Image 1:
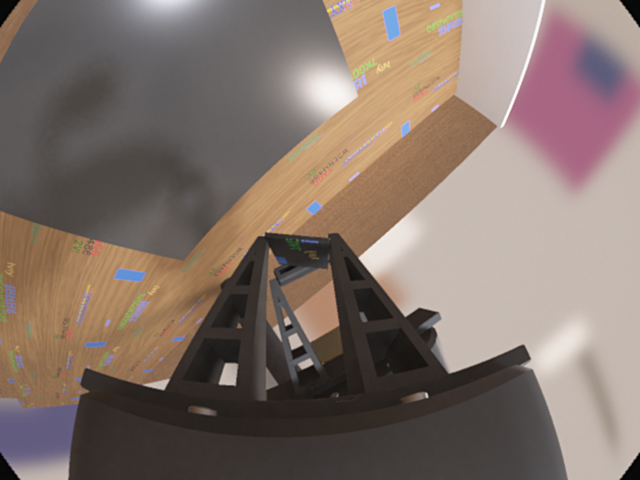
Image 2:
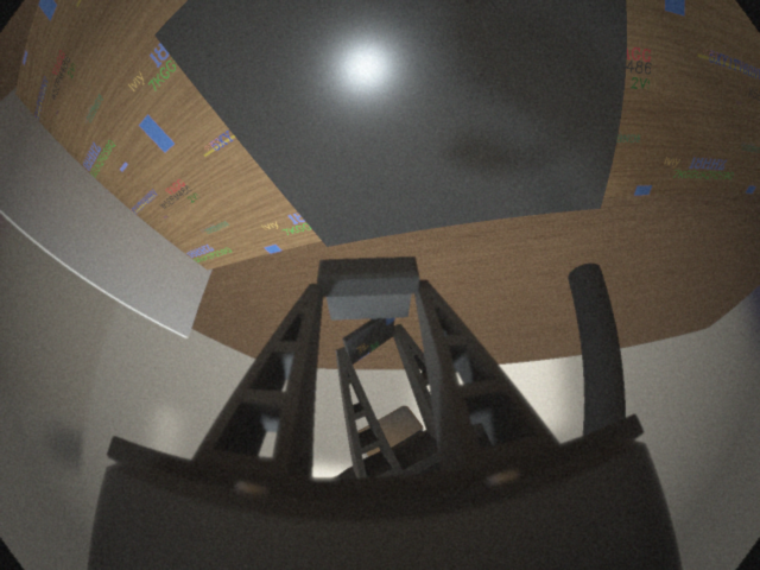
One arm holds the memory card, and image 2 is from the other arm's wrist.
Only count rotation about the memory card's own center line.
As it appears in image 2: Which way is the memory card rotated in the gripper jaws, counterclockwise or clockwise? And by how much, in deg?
10° counterclockwise
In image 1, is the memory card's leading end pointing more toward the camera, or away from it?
Away
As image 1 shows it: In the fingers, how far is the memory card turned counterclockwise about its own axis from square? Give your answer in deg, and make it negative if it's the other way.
-10
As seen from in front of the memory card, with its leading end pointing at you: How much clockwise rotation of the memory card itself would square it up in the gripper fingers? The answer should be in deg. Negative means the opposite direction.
10
